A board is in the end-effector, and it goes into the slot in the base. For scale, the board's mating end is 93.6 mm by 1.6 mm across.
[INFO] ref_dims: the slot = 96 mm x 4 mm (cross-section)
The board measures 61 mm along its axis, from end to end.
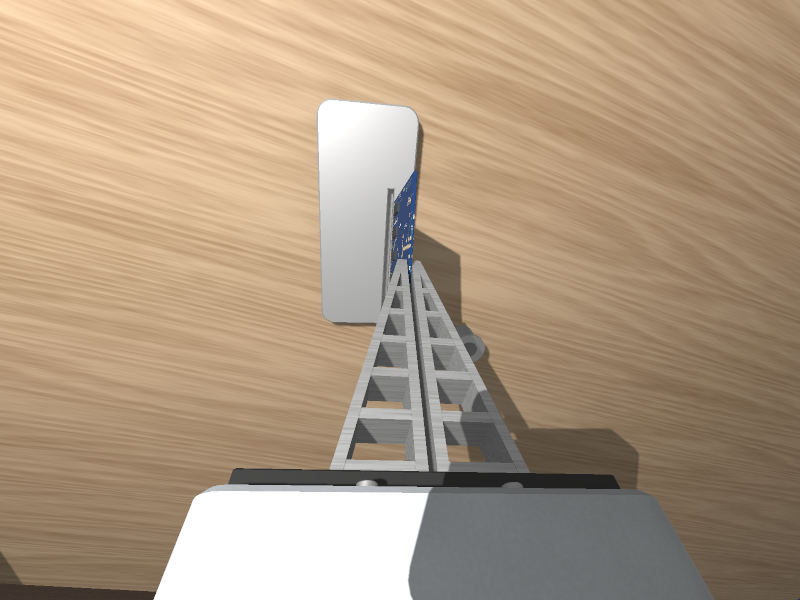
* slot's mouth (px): (387, 256)
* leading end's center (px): (391, 274)
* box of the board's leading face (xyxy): [386, 206, 396, 341]
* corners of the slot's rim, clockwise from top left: (388, 189), (394, 189), (386, 313), (381, 313)
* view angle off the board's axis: 8.6°
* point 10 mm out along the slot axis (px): (388, 260)
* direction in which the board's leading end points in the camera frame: [-0.17, -0.06, 0.98]
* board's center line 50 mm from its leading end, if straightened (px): (398, 308)
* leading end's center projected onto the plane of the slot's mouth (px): (387, 258)

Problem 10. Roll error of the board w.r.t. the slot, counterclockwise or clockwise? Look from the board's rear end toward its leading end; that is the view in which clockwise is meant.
clockwise

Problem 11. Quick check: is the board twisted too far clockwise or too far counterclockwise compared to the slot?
clockwise

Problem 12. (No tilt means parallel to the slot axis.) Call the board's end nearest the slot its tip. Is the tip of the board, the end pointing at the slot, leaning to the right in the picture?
No

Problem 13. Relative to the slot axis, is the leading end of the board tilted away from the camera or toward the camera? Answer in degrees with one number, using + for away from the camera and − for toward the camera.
20.3

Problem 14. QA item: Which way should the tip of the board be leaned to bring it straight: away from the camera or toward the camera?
The tip should be leaned 20.3° toward the camera.
